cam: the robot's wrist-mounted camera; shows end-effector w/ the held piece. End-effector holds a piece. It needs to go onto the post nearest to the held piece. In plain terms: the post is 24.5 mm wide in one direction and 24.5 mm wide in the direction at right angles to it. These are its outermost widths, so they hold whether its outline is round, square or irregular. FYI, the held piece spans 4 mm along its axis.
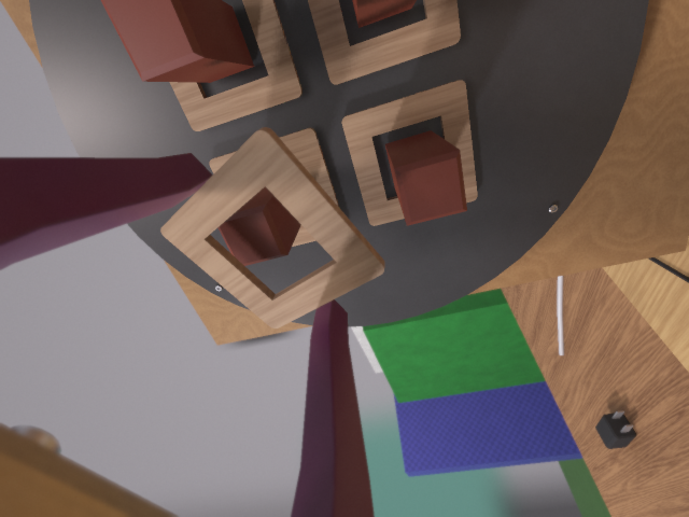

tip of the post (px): x=250, y=239
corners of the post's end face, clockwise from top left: x=217, y=224, x=262, y=211, x=281, y=254, x=238, y=265
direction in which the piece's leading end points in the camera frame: [0.17, -0.57, 0.80]
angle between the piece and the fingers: 9.8°
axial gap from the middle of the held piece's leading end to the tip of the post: 13.8 mm
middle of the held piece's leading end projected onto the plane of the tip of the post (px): x=281, y=230

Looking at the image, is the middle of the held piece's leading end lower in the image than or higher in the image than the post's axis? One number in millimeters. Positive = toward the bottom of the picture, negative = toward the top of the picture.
-4.6

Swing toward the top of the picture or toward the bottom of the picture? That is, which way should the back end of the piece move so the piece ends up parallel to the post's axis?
up

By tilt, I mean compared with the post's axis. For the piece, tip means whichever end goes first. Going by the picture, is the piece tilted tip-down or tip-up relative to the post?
tip-up

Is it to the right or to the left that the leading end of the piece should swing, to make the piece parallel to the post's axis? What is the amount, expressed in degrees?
left, 6.7°

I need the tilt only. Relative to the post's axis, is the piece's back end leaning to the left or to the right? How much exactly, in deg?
left, 6.7°

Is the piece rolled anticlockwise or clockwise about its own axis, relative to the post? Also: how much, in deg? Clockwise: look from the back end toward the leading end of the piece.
anticlockwise, 22.5°

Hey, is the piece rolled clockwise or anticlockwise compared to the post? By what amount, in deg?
anticlockwise, 22.5°

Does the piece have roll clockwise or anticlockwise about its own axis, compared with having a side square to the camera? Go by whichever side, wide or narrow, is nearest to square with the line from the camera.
clockwise
